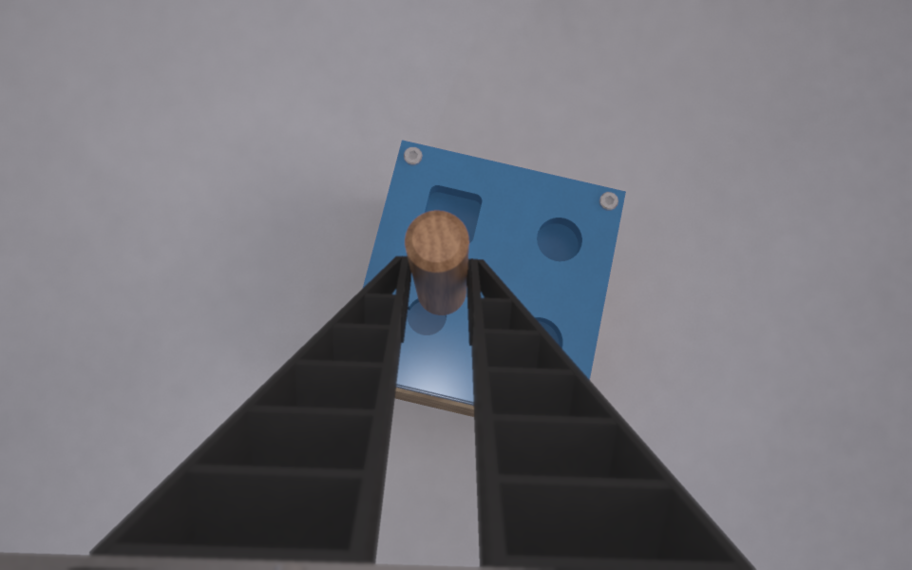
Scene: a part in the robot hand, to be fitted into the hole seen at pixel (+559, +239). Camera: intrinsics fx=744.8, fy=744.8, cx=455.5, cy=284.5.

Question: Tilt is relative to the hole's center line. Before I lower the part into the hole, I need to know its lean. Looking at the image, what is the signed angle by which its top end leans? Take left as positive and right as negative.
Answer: 1.9°
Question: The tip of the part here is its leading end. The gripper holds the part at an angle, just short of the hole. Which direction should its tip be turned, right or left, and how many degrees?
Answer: Left, 1.9 degrees
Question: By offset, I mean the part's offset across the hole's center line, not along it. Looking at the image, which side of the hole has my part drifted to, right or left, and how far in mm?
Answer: Left, 41.5 mm
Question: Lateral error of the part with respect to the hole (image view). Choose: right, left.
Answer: Left
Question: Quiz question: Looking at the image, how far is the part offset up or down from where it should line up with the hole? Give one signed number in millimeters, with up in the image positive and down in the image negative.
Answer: -22.6 mm
